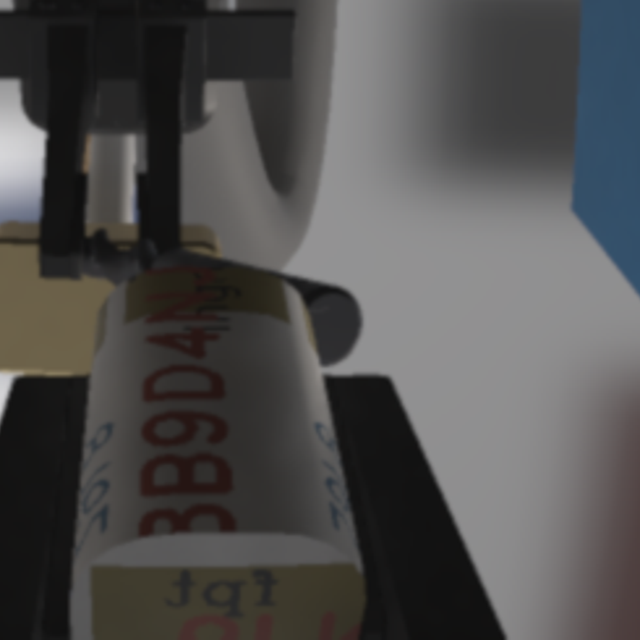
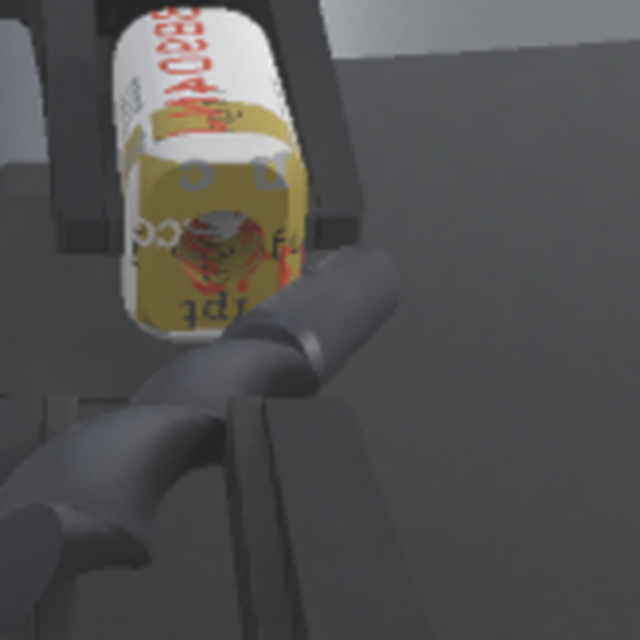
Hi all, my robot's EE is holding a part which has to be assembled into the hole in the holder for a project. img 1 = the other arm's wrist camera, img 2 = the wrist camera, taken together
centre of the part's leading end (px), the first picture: [330, 327]
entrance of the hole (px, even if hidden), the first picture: [205, 376]
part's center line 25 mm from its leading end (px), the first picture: [234, 297]
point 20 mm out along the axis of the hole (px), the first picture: [199, 274]
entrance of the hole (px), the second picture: [221, 248]
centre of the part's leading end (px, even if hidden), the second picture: [360, 285]
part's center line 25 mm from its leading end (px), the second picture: [314, 325]
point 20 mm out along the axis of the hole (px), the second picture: [239, 349]
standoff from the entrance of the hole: 10 mm
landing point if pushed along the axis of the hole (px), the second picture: [345, 237]
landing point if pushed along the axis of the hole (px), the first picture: [344, 382]
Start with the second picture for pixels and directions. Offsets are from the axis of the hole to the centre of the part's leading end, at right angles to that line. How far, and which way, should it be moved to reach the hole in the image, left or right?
14 mm left
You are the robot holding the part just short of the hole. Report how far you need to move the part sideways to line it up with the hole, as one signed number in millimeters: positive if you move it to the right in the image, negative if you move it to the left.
-14 mm
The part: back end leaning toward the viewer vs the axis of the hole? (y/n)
yes
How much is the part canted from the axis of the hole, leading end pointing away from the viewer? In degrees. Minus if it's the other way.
28.4
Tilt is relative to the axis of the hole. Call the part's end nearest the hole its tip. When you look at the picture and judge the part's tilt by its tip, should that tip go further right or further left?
The tip should go further left.
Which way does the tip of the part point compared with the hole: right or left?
Right
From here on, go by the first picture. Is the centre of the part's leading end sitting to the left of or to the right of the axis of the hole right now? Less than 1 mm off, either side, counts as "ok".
right
